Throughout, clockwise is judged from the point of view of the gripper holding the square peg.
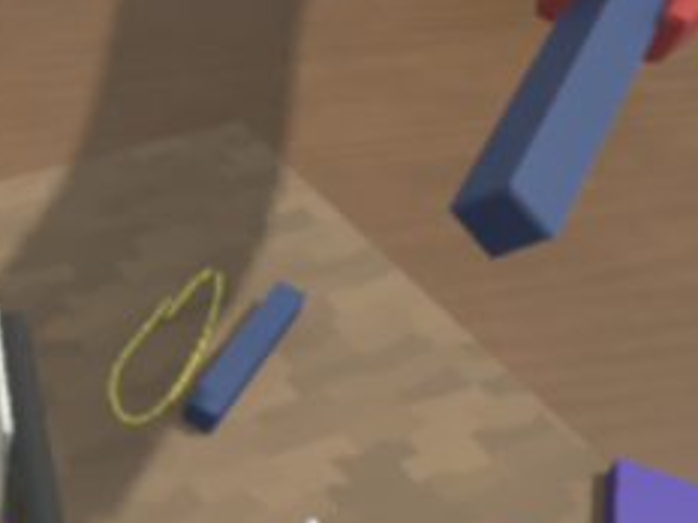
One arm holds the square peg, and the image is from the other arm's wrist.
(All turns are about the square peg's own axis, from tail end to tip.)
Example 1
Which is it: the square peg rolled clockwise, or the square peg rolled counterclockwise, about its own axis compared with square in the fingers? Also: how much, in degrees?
counterclockwise, 29 deg

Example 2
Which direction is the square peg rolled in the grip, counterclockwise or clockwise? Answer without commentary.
counterclockwise
